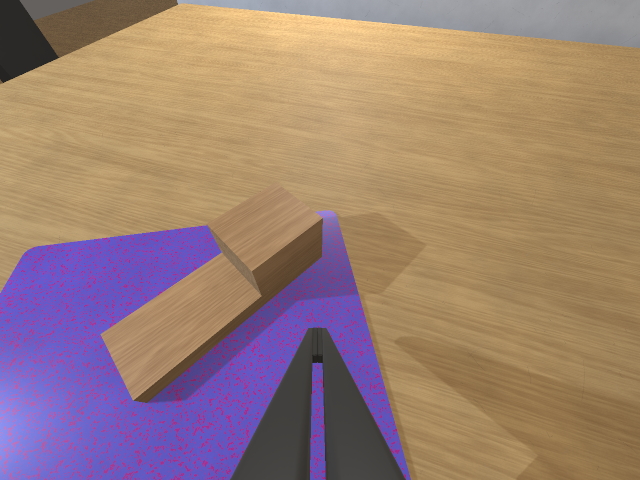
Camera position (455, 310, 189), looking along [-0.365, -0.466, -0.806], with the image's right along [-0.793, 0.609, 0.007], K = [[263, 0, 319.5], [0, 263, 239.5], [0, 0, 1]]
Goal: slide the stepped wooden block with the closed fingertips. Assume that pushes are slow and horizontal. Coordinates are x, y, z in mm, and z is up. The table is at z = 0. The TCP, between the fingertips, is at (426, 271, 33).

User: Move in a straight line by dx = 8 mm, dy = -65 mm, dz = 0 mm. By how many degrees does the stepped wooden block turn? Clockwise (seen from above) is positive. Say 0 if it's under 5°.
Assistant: 0

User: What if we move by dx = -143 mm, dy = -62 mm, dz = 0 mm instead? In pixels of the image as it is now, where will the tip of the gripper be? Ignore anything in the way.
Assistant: (402, 177)

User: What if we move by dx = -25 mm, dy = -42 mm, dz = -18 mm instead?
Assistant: (310, 273)

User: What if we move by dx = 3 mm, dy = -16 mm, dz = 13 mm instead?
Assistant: (296, 304)
